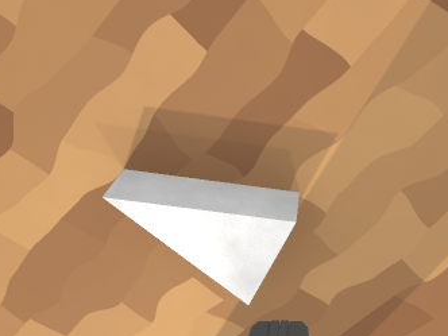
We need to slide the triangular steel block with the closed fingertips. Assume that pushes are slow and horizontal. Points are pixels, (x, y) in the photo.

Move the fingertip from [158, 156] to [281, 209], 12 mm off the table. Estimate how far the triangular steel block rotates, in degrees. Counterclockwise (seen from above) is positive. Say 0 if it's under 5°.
-10
